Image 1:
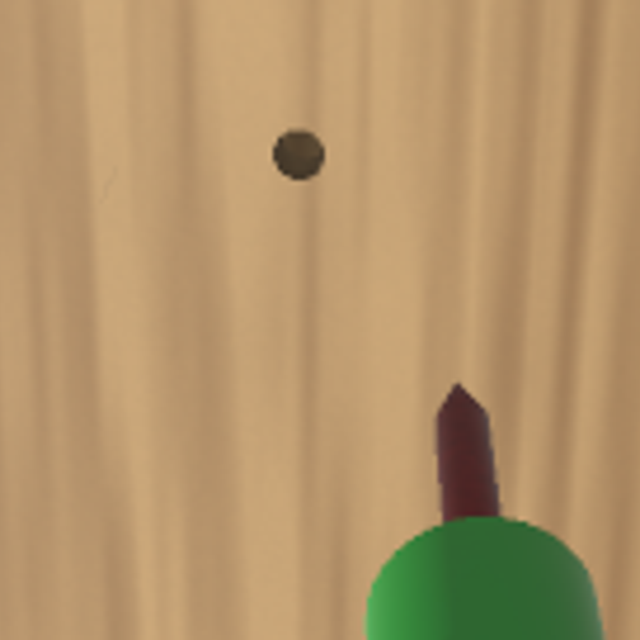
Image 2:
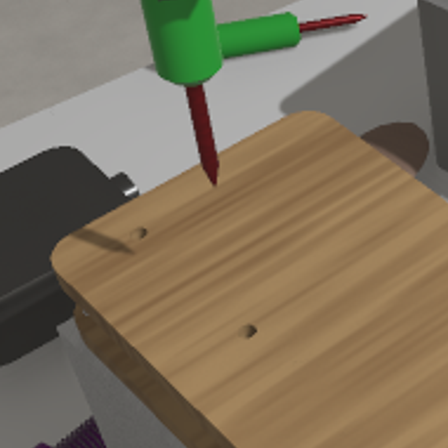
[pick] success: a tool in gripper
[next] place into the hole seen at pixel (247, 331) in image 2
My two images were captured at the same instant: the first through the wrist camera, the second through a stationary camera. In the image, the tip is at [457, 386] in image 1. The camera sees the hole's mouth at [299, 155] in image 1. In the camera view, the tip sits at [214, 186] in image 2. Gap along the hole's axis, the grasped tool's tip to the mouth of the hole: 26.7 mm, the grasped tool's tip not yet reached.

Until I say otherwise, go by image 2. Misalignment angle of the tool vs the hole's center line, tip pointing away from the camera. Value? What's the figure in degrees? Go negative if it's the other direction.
-5.9

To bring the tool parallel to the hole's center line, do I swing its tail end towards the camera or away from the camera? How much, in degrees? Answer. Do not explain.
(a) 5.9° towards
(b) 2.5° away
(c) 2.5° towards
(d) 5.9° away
a

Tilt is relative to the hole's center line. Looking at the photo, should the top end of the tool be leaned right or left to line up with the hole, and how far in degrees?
Left, 2.9°

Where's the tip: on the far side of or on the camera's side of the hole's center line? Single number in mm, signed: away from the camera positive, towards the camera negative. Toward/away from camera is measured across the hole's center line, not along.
14.5

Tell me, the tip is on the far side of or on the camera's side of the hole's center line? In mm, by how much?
Far side, 14.5 mm
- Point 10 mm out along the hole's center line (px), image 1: [286, 193]
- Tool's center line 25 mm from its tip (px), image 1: [479, 597]
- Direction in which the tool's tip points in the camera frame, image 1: [-0.02, -0.49, 0.87]
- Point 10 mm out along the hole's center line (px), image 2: [237, 297]
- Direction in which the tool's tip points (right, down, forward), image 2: [0.01, 0.76, 0.65]
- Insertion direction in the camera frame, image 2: [0.03, 0.68, 0.73]
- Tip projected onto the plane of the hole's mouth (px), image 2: [241, 282]
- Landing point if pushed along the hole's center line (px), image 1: [465, 255]

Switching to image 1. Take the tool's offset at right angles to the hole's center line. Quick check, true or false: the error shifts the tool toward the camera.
False

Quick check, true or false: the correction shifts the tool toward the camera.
True

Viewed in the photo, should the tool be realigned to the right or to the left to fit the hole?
Left
